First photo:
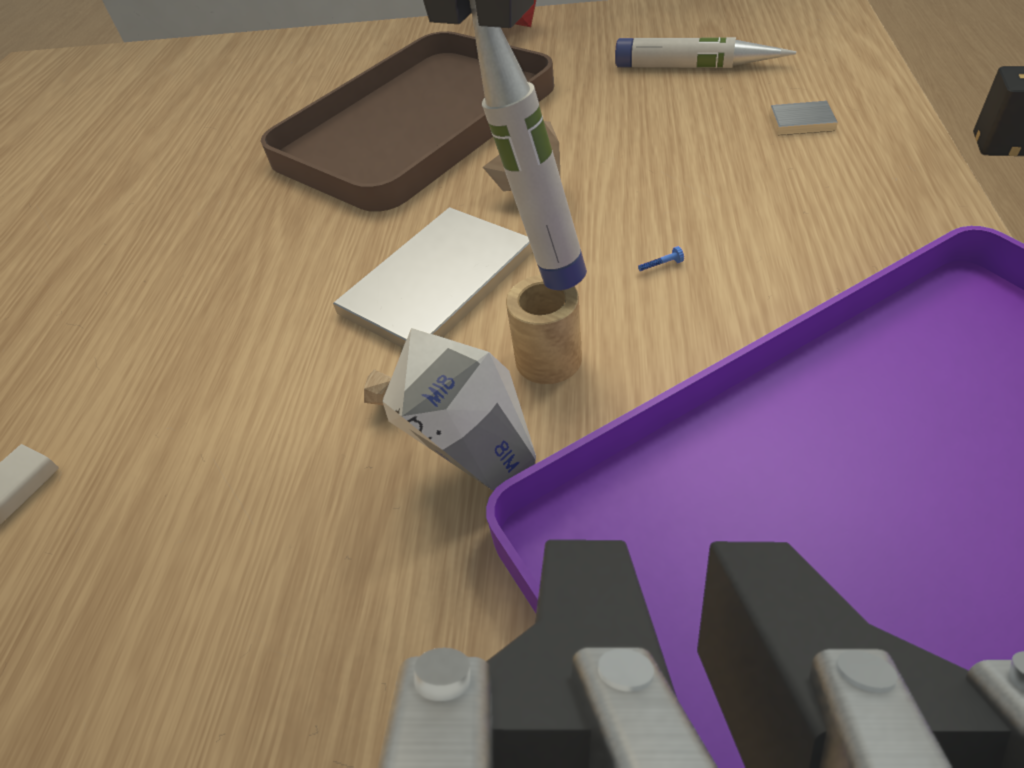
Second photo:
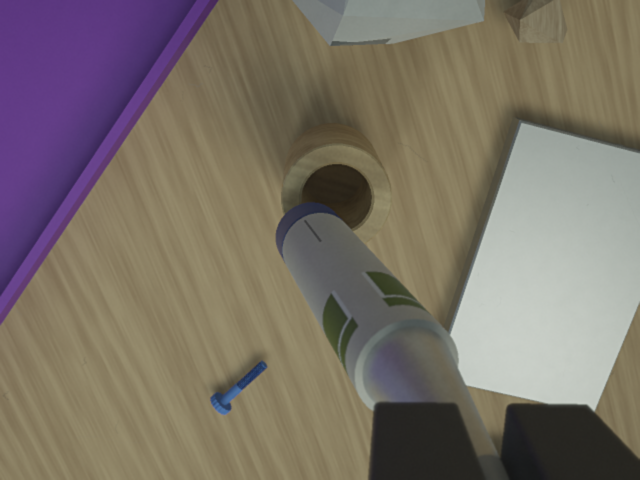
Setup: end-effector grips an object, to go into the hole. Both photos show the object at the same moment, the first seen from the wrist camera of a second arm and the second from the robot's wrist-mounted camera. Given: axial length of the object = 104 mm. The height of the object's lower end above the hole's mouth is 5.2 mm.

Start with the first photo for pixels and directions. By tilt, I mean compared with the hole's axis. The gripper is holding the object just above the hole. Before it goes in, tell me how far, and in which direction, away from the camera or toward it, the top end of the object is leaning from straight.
5 degrees, away from the camera
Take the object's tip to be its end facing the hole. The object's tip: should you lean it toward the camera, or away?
away
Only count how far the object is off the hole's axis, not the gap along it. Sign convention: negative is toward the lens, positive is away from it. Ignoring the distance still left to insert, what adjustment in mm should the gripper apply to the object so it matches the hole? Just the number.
-4
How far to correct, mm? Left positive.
9 mm
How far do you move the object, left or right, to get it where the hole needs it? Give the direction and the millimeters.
9 mm left
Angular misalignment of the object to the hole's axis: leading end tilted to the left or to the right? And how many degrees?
Right, 11 degrees
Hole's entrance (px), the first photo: (542, 298)
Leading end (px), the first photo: (565, 277)
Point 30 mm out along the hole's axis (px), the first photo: (534, 231)
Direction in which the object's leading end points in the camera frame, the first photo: [0.30, 0.69, 0.66]
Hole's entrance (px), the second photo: (336, 199)
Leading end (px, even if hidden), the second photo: (308, 234)
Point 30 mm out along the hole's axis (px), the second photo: (342, 236)
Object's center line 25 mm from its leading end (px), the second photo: (334, 270)
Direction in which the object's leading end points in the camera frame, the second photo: [-0.23, -0.30, 0.93]
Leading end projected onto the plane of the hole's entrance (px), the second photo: (308, 228)
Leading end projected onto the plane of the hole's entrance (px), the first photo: (566, 288)
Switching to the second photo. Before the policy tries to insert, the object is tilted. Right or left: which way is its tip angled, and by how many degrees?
Left, 12 degrees
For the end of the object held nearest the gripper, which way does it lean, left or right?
right
